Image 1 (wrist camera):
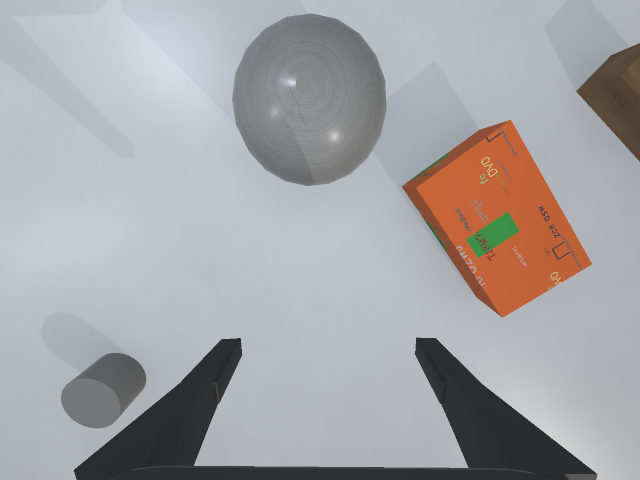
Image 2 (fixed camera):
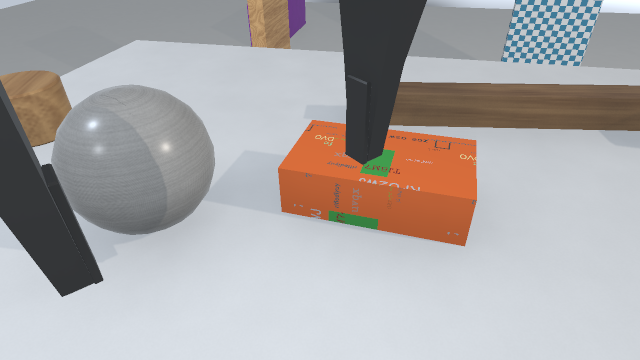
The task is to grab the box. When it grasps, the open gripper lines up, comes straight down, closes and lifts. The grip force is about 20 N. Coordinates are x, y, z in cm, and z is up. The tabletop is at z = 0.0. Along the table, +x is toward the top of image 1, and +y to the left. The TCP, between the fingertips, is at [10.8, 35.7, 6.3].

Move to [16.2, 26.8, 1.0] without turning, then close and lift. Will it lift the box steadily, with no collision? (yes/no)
no

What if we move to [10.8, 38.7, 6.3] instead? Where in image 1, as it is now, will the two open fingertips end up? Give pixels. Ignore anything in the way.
[170, 345] and [342, 344]
